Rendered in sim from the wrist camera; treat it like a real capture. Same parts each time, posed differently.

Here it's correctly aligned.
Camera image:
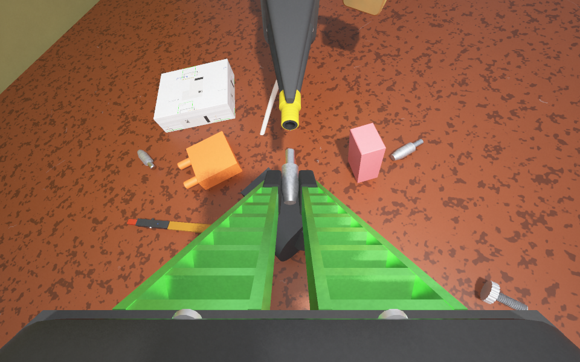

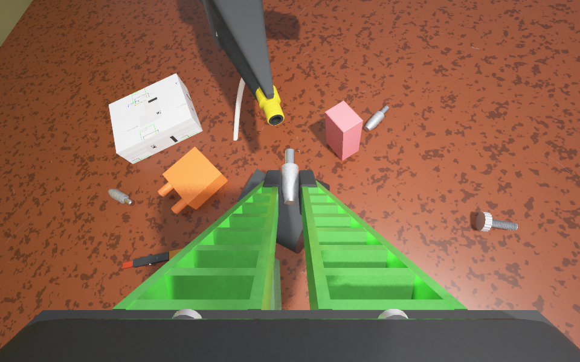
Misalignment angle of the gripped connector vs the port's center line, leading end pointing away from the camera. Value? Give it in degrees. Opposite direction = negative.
4

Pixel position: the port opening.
(276, 119)

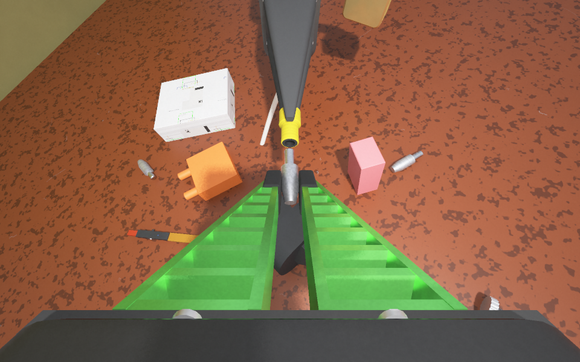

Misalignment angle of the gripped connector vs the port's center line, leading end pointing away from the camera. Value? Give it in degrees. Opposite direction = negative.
-1

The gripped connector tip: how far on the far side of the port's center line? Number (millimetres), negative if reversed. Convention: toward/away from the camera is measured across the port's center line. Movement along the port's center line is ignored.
-5

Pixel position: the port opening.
(289, 143)

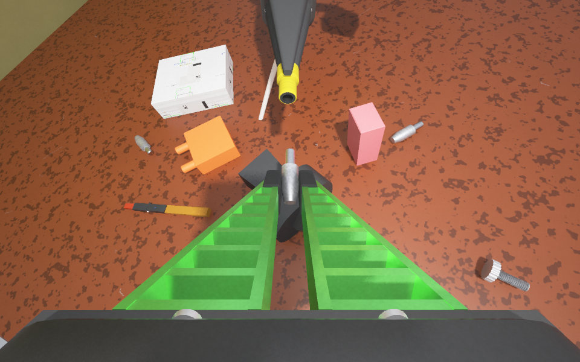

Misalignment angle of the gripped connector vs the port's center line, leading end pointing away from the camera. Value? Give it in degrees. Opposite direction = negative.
0

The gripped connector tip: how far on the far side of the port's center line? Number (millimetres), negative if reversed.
9

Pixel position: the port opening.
(287, 98)

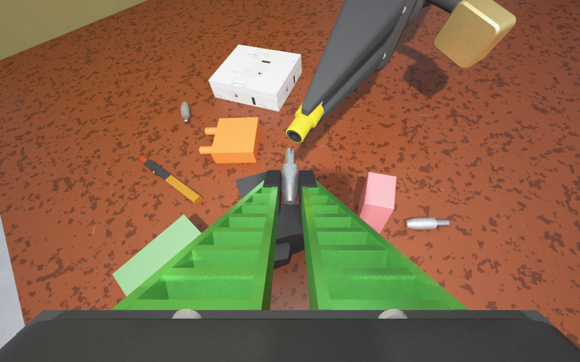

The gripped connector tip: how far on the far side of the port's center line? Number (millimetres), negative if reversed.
8

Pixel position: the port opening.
(294, 136)

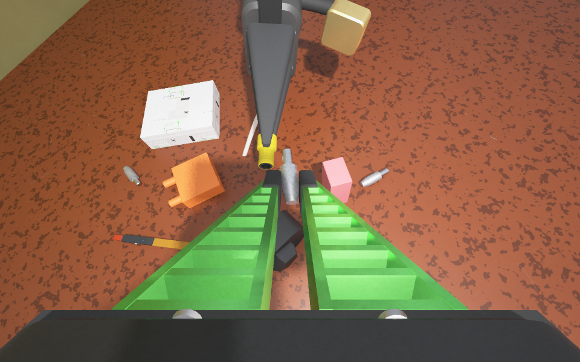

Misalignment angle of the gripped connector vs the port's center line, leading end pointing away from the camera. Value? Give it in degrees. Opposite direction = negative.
1

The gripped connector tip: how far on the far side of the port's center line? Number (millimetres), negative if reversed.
-30

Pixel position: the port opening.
(265, 166)
